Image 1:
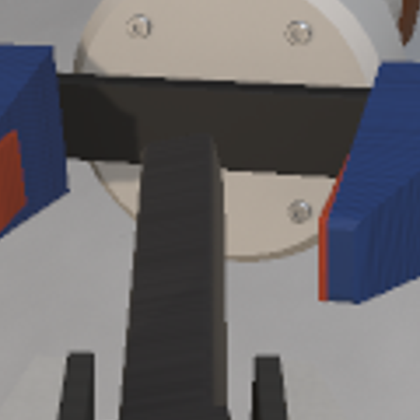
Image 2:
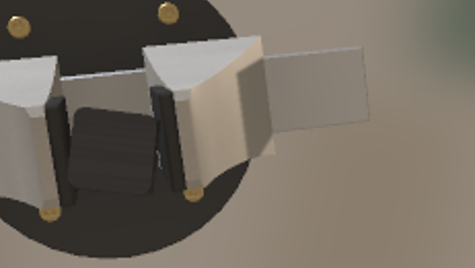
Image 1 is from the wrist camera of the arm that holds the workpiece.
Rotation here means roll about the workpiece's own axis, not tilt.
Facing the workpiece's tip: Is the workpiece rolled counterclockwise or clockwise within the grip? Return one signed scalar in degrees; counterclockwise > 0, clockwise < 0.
-14
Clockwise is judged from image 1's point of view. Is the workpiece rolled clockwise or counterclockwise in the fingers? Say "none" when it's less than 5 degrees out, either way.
counterclockwise
